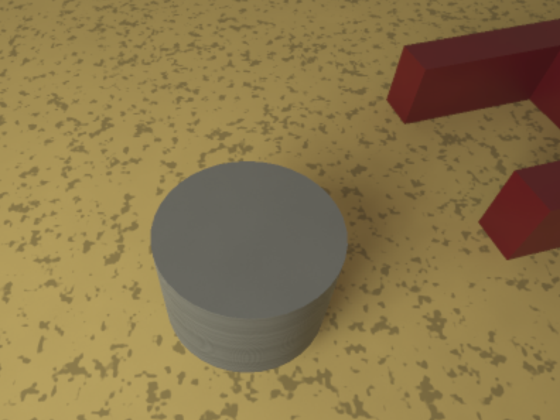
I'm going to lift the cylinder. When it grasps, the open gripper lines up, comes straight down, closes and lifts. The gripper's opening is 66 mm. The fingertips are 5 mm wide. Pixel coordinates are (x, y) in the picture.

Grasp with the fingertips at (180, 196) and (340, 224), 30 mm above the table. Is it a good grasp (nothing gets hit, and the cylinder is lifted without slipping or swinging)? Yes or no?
No
